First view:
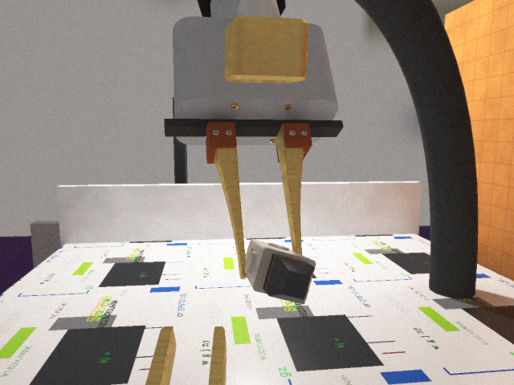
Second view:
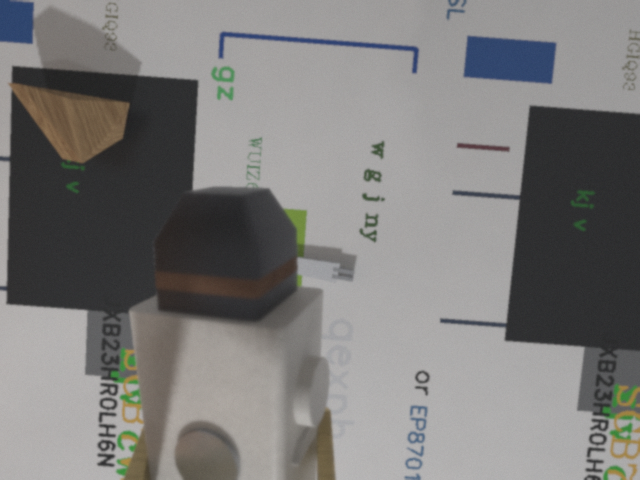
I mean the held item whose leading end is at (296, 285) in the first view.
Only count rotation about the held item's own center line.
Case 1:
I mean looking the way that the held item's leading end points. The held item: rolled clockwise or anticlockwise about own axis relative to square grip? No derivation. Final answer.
anticlockwise
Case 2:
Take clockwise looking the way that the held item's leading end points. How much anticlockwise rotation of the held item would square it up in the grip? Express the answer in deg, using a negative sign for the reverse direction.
-17
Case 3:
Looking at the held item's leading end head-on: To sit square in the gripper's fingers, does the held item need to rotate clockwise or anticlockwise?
anticlockwise
